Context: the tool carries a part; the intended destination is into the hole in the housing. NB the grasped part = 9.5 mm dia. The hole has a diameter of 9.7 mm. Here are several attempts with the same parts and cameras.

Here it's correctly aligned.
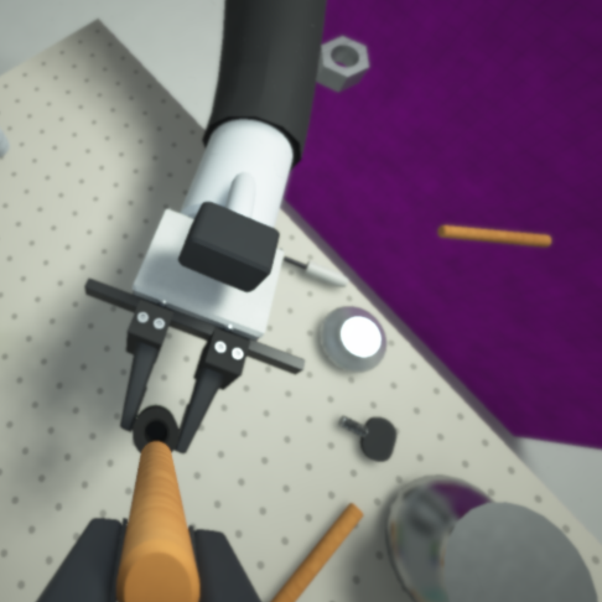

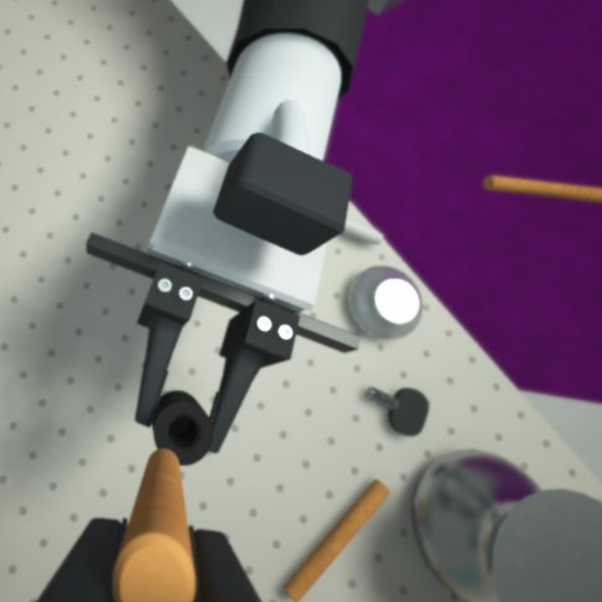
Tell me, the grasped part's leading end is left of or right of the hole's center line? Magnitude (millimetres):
left, 8.8 mm
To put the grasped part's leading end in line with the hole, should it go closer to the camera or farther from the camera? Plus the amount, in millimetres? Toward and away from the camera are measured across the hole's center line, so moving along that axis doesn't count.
closer, 2.6 mm

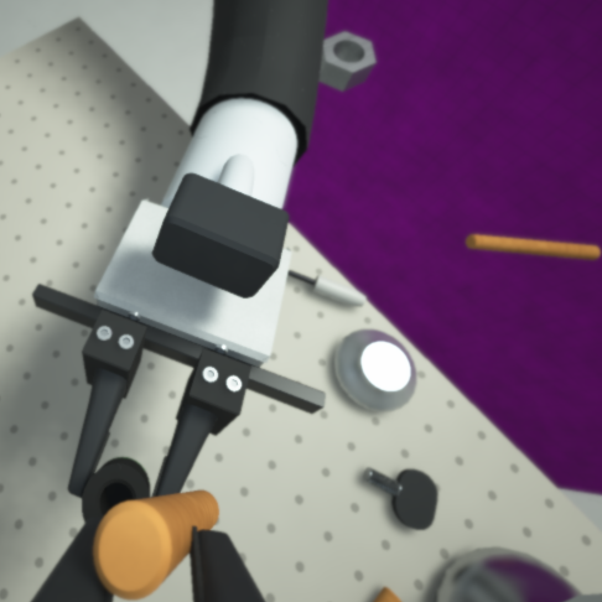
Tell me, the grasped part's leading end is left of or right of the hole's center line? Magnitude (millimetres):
right, 24.2 mm
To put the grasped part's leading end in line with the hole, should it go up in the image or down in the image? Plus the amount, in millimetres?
up, 1.1 mm

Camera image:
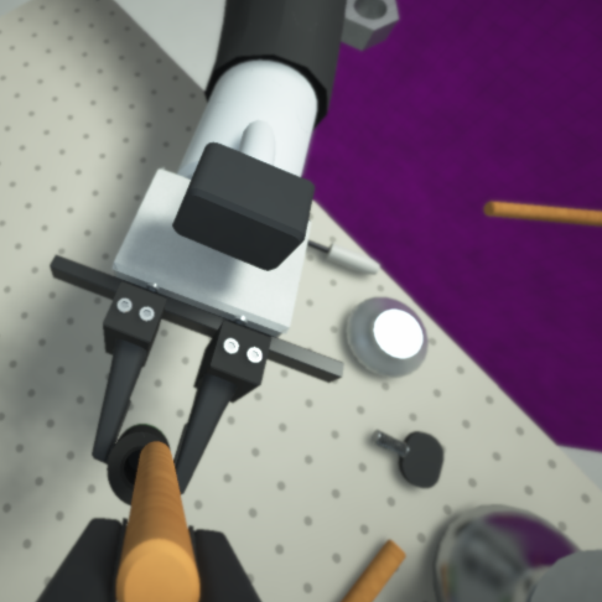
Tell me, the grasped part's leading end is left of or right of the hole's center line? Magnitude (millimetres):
right, 4.6 mm
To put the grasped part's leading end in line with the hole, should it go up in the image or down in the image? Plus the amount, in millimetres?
down, 3.0 mm

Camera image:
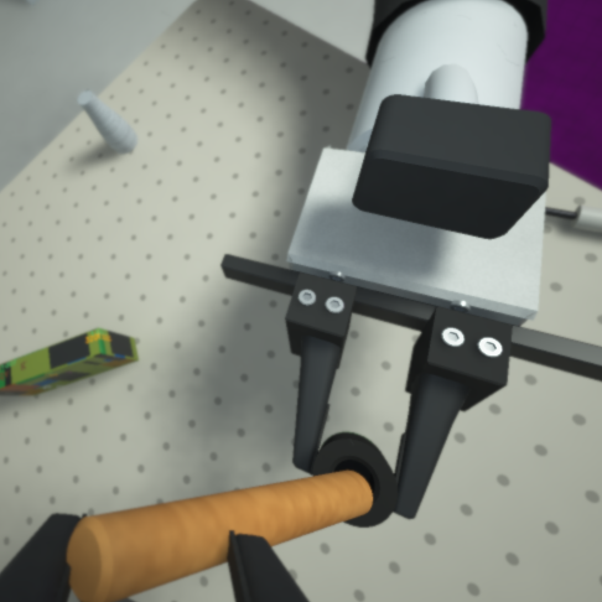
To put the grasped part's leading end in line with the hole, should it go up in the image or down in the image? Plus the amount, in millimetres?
up, 1.6 mm

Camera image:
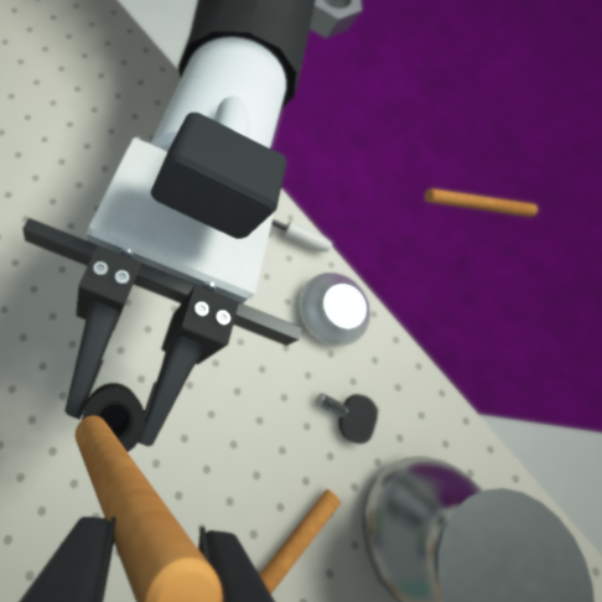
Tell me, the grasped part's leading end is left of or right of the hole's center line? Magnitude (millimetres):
left, 6.6 mm
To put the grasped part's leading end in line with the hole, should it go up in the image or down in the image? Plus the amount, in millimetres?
up, 1.7 mm

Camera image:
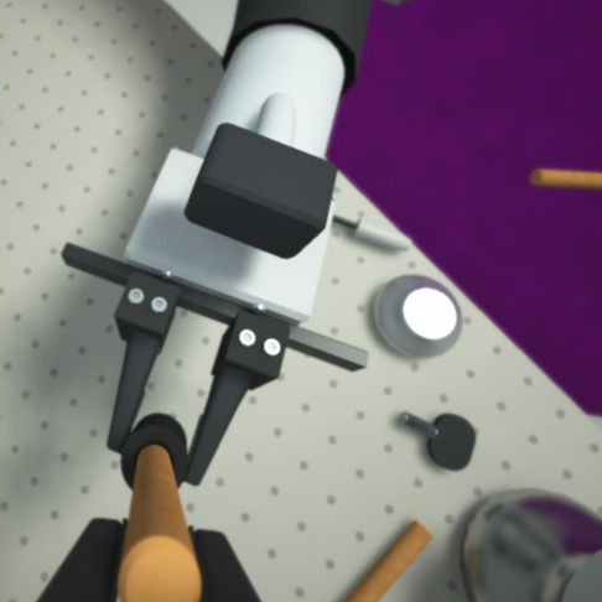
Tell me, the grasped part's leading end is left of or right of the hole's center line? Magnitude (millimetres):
0.0 mm
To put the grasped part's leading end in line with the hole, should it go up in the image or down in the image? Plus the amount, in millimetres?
down, 0.1 mm
